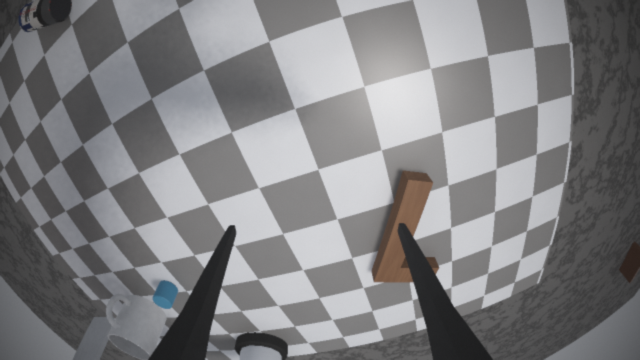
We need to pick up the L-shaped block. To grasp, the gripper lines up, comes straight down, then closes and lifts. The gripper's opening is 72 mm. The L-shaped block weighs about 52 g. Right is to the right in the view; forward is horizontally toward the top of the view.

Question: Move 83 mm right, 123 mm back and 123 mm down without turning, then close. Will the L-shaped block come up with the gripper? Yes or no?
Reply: Yes
